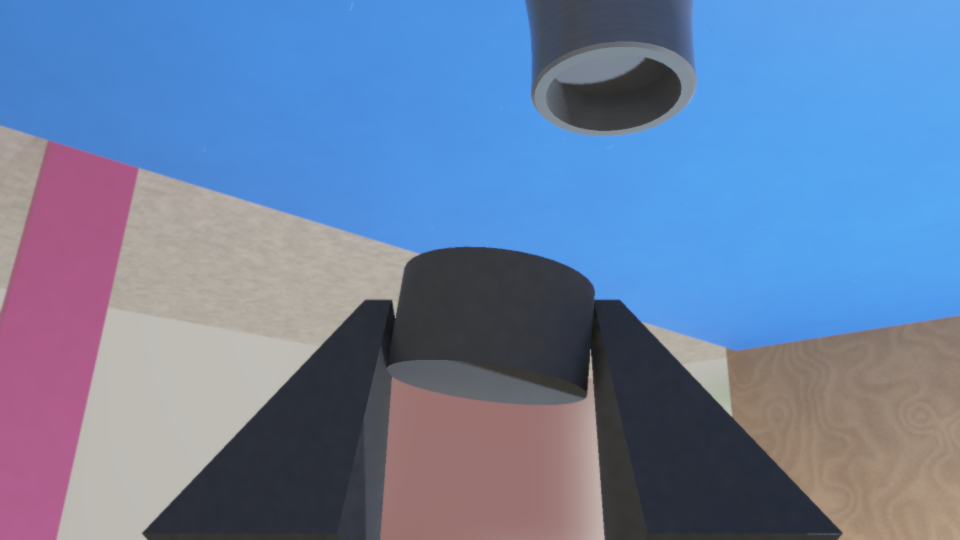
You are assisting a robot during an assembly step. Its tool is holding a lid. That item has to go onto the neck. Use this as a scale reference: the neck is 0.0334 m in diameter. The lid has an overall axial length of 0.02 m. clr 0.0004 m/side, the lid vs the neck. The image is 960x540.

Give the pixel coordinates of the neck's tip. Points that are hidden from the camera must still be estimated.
[612, 96]

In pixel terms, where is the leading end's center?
[499, 283]

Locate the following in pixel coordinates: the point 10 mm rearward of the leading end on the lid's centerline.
[492, 333]

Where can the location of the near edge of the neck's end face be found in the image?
[618, 46]

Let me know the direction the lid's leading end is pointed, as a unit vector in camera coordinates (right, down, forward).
[0.12, -0.93, 0.35]

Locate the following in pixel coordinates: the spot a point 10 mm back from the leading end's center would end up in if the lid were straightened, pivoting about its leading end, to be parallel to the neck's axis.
[497, 333]

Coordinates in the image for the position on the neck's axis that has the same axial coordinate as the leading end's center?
[619, 277]

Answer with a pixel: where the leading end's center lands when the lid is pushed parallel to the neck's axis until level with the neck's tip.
[503, 107]

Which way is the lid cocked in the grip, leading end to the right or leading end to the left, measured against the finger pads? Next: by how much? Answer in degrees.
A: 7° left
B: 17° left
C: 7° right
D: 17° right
C

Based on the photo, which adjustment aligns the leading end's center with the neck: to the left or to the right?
Right

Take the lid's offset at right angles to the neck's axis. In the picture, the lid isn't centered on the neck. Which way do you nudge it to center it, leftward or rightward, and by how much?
Rightward, 22.8 mm

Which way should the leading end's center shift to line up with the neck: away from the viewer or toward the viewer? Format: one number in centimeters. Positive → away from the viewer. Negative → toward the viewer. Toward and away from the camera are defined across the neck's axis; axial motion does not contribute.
-0.30

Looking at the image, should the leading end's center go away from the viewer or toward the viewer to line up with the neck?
Toward

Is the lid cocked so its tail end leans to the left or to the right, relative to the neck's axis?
Left

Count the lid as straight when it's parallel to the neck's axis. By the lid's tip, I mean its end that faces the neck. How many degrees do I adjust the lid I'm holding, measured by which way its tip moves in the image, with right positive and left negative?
-5°

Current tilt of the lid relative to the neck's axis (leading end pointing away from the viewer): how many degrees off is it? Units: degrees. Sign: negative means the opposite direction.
2

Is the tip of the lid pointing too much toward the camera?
No
